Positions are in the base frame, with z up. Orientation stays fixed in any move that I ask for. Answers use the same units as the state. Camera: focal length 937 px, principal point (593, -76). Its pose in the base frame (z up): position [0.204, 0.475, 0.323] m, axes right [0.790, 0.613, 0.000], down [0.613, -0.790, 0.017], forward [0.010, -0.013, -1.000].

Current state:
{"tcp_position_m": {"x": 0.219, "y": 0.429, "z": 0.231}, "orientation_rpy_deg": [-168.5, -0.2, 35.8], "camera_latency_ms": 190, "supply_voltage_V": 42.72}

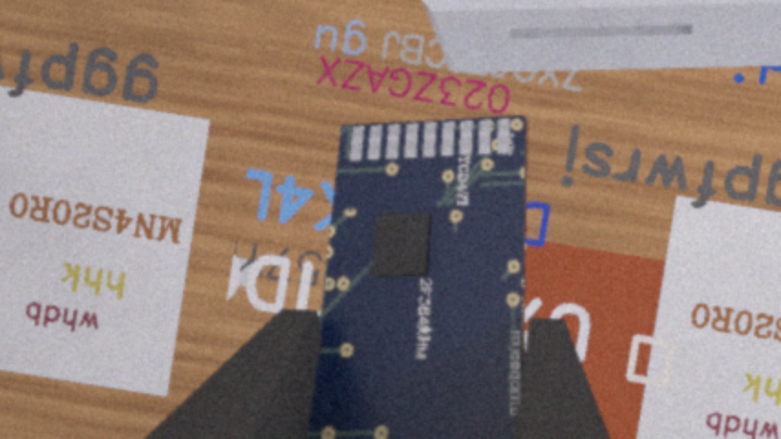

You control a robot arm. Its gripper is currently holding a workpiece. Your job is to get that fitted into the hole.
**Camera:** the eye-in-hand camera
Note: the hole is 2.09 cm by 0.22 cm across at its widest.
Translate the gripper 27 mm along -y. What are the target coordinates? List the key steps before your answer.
Now at {"x": 0.219, "y": 0.429, "z": 0.231}
Move by {"x": 0.000, "y": -0.027, "z": 0.000}
x: 0.219 + 0.000 = 0.219
y: 0.429 - 0.027 = 0.402
z: 0.231 + 0.000 = 0.231
Answer: {"x": 0.219, "y": 0.402, "z": 0.231}
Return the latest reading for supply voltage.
42.72 V
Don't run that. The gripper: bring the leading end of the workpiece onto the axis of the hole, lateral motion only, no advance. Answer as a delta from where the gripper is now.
{"x": 0.014, "y": 0.012, "z": 0.001}
